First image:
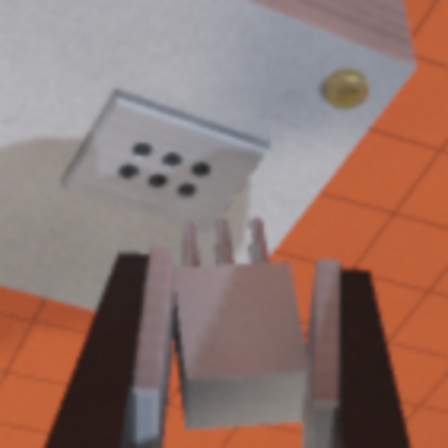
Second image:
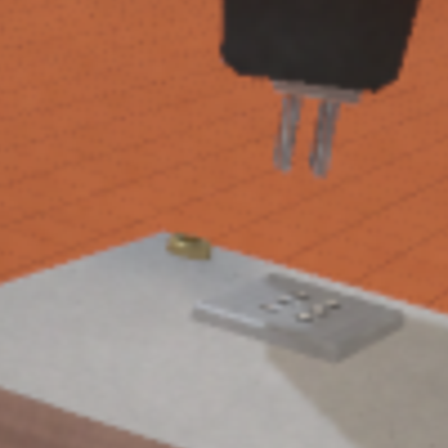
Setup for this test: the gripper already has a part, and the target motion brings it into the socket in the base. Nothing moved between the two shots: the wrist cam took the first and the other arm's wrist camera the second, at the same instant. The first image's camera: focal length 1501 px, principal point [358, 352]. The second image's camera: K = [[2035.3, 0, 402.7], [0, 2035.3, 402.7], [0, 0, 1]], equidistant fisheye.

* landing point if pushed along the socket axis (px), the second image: [275, 286]
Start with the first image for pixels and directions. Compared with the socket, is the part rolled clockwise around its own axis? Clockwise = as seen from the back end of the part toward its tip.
no
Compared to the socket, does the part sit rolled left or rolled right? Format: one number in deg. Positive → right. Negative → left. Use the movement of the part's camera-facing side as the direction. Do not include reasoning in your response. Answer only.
-25
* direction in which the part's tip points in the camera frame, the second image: [-0.19, 0.95, 0.25]
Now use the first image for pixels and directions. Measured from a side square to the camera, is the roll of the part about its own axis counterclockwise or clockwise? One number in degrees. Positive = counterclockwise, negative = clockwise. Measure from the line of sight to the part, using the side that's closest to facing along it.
-8
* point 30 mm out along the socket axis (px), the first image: [175, 393]
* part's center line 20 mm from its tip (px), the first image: [244, 389]
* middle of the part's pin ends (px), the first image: [221, 235]
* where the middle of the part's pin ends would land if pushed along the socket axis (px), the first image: [215, 154]
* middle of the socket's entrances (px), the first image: [165, 171]
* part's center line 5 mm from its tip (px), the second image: [308, 115]
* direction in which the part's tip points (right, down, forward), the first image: [-0.17, -0.78, 0.61]
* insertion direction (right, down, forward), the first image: [-0.11, -0.79, 0.61]
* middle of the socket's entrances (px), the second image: [303, 306]
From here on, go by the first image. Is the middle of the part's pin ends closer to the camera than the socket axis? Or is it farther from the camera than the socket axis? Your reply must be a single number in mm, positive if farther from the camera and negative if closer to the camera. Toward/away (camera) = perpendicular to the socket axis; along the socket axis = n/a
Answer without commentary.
-2
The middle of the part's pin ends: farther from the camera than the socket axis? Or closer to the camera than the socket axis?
closer
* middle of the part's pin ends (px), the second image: [299, 167]
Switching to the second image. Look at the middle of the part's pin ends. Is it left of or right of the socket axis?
left
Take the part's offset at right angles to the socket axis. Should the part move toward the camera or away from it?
toward
